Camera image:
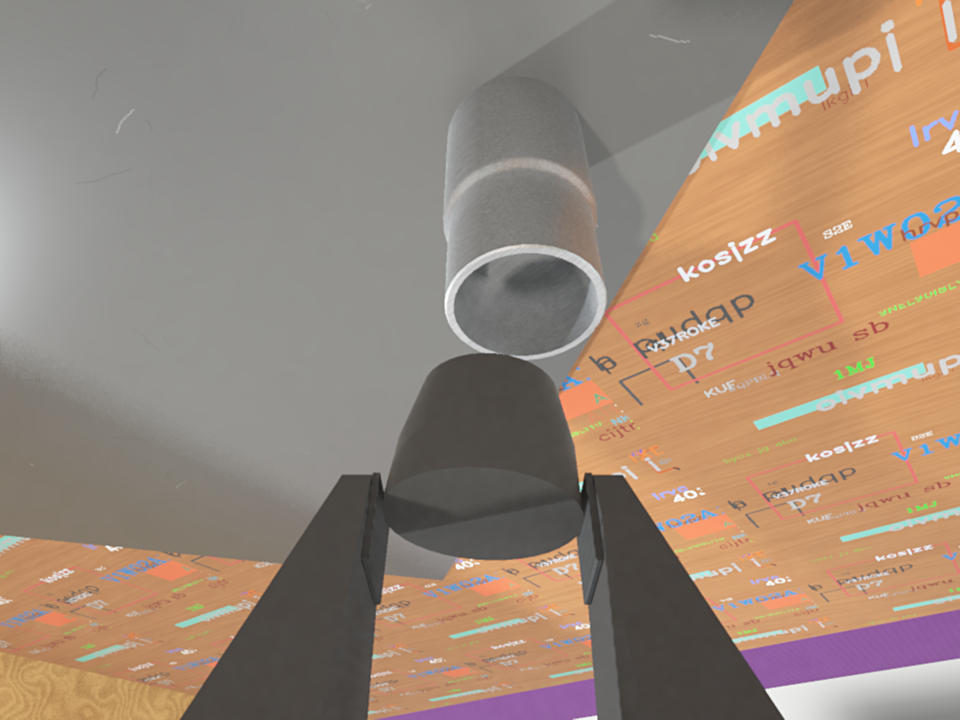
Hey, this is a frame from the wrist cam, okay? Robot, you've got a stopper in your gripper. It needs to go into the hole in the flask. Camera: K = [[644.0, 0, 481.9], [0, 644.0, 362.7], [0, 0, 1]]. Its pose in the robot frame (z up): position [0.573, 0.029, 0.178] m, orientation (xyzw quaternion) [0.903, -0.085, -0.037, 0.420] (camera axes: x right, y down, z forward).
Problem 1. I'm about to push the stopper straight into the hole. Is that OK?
Not yet. Swing the stopper's rear end 4° to the right, pivoting on its leading end. Shift the stopper 8 mm to the right and 4 mm away from the viewer. Then push it straight in.
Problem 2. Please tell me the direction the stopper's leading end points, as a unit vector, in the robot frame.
[0.06, -0.01, -1.00]
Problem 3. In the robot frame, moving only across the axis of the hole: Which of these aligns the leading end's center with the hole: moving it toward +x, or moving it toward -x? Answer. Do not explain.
+x
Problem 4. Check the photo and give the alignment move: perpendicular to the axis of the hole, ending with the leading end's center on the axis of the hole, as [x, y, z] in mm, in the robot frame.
[8.0, -4.8, 0.0]
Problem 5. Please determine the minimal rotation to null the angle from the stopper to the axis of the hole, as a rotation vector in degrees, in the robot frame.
[0, 4, 0]
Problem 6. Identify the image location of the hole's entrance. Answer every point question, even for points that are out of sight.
(525, 308)
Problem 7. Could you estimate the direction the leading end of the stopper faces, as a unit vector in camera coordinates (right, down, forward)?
[0.06, -0.77, 0.64]
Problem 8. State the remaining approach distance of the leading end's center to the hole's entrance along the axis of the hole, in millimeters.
28 mm
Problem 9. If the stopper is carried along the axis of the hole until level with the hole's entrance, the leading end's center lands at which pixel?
(488, 298)
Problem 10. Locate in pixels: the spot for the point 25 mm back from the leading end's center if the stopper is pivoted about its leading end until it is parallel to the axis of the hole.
(491, 510)
